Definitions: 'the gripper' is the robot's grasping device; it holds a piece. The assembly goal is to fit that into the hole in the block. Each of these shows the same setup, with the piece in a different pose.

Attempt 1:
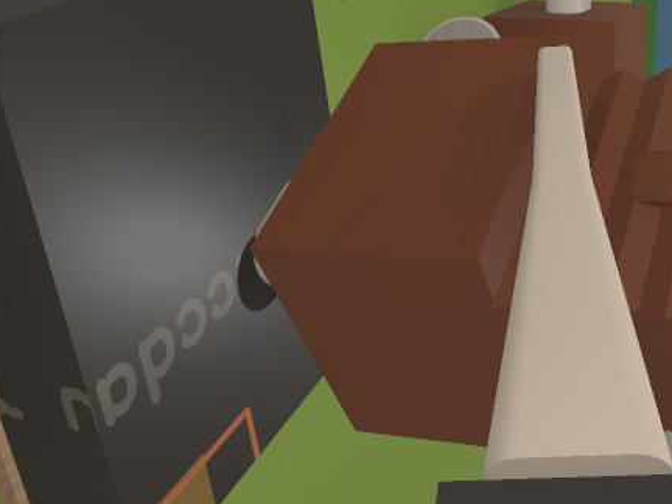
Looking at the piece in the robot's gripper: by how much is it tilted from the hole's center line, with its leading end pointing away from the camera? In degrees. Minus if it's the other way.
3

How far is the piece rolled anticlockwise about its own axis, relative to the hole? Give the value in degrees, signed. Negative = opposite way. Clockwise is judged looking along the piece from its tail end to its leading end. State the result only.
17

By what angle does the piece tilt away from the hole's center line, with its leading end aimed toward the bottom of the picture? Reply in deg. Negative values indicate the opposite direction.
4

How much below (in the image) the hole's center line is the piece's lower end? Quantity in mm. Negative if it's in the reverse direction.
-5.2

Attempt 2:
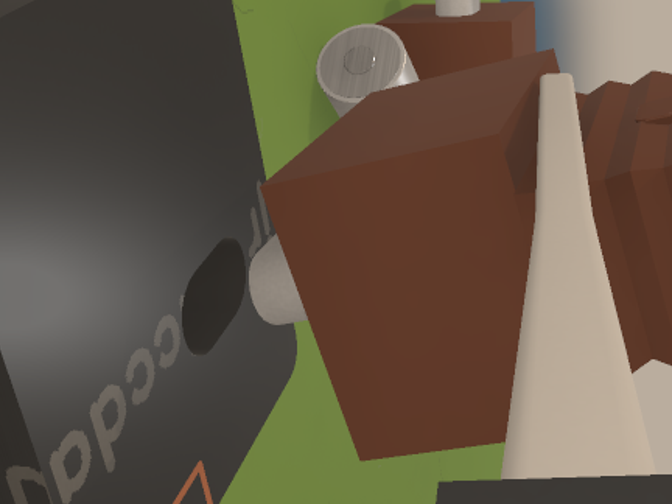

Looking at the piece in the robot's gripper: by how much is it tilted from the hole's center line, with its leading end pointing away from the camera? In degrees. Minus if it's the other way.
7

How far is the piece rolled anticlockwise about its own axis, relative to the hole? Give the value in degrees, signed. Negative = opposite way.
-7

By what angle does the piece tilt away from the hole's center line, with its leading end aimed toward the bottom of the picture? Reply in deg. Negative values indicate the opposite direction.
11

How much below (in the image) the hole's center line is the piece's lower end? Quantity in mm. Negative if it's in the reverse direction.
-3.7
